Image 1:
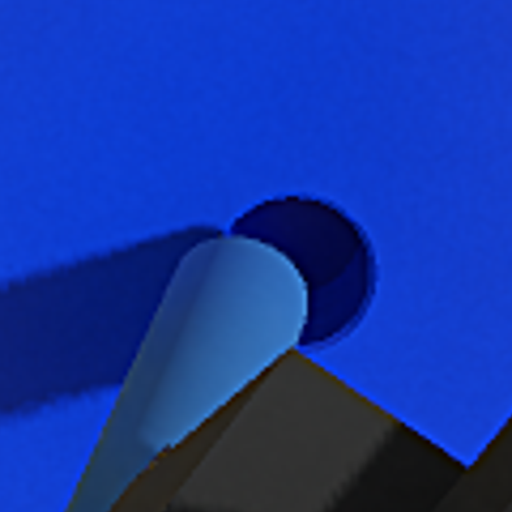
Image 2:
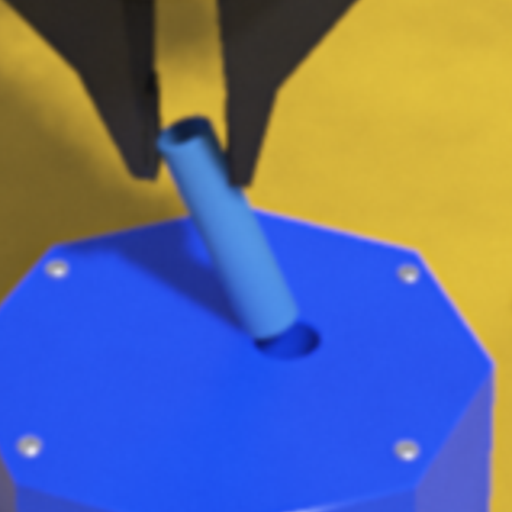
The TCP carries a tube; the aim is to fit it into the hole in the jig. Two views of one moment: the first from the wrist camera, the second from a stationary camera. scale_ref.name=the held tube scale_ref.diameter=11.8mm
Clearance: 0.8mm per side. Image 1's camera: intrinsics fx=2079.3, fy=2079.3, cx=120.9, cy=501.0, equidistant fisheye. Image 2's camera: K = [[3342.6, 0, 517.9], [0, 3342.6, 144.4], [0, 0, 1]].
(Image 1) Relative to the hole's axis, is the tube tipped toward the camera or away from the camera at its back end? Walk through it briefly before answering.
Leading end at (240, 295)
10 mm back along its center line: (213, 361)
If it were straight, that would be at (238, 330)
The difference has a component of 33.3 px away from the camera
At about 11.75 px/mm, that's 33.3 / 11.75 = 2.8 mm
Its back end leans asin(2.8 / 10) = 16° that way, so its leading end points toward the camera
Answer: away
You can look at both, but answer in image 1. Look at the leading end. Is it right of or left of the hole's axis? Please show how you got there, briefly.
Leading end at (240, 295), hole at (292, 274)
Gap along the axis ≈ 2.2 mm
Pushed straight in, it lands at (240, 288)
Its miss has a component of 51.9 px left
Scale that way ≈ 11.6 px/mm
Offset = 51.9 / 11.6 = 4.5 mm
Answer: left
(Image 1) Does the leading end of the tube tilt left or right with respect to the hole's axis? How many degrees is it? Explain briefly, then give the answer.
Leading end at (240, 295)
10 mm back along its center line: (213, 361)
If it were straight, that would be at (238, 330)
The difference has a component of 25.6 px left
At about 12.32 px/mm, that's 25.6 / 12.32 = 2.1 mm
Its back end leans asin(2.1 / 10) = 12° that way, so its leading end points right
Answer: right, 12°
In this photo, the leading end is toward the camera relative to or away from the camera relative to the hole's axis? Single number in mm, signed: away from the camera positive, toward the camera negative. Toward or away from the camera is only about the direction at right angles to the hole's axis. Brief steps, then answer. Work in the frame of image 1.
Image 1: leading end at (240, 295), hole at (292, 274)
Image 2: leading end at (270, 319), hole at (286, 338)
Let g be the gap along the axis, d the offset away from image 1's camera, and s the offset to the right in image 1
s ≈ -4.5 mm
In image 1 it looks 1.6 mm out along the axis: 0.27 g + 0.96 d + 0.04 s = 1.6
In image 2 it looks 3.8 mm out along the axis: 0.79 g - 0.28 d - 0.54 s = 3.8
Solving: g = 2.2 mm, d = 1.2 mm
Answer: 1.2
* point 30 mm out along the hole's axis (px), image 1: (297, 385)
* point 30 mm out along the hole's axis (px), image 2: (285, 218)
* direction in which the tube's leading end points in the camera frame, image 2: [0.32, 0.80, 0.51]
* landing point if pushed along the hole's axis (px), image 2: (270, 328)
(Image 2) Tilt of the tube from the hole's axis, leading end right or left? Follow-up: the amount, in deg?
right, 20°
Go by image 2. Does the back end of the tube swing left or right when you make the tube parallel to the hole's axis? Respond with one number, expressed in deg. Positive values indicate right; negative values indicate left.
20
